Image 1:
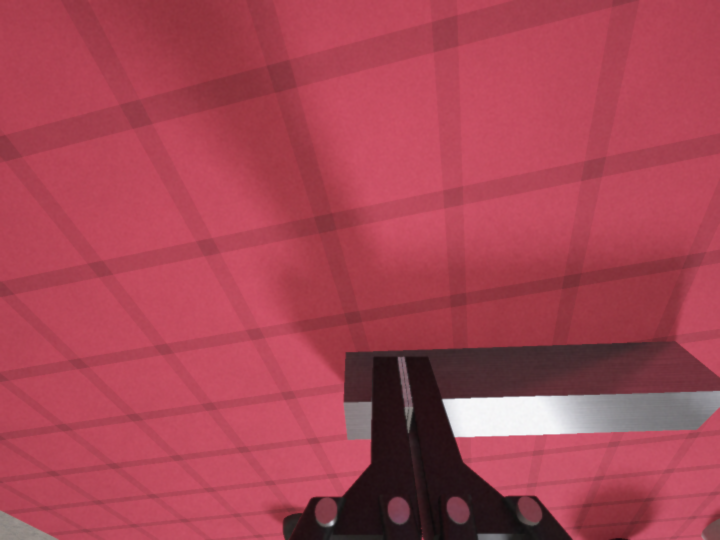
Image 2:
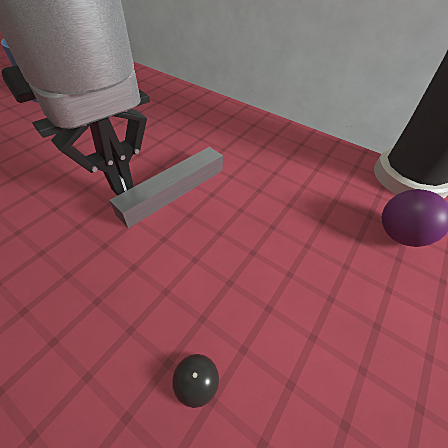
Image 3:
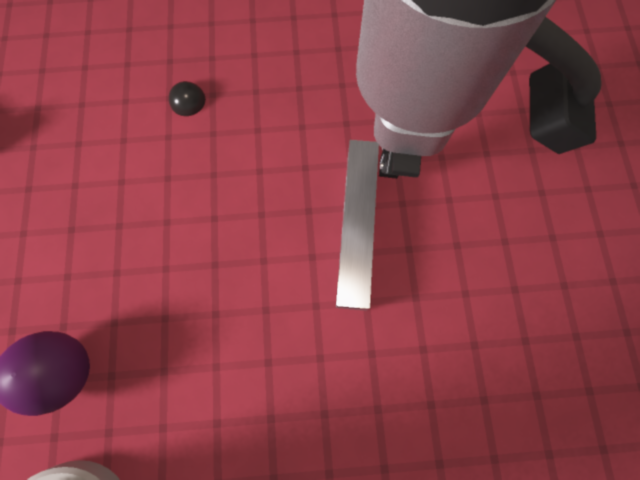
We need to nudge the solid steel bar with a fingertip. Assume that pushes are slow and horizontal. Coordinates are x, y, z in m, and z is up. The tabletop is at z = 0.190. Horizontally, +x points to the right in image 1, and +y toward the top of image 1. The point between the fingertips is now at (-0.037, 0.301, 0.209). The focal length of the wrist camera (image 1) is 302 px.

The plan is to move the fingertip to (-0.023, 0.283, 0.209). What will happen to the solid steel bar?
It slides, and turns counterclockwise by about 10° (seen from above).

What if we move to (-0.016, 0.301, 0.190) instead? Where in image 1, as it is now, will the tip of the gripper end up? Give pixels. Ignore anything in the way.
(445, 333)

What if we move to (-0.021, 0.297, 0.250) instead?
(483, 517)

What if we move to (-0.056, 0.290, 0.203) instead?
(347, 376)

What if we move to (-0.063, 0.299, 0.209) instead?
(325, 374)

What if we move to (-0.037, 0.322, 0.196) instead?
(399, 300)
